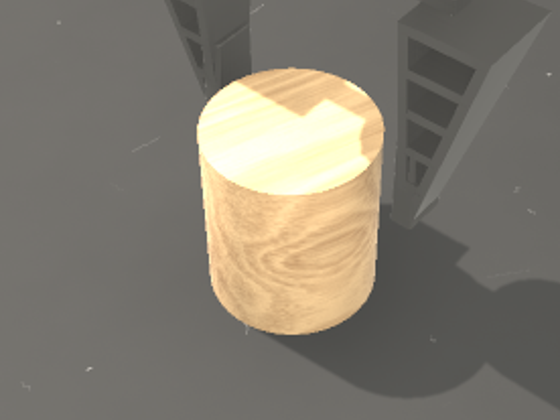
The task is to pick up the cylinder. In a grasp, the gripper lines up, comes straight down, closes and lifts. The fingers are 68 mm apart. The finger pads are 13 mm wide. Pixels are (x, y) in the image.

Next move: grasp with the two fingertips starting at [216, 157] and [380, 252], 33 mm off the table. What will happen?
It's held firmly, and lifts cleanly.
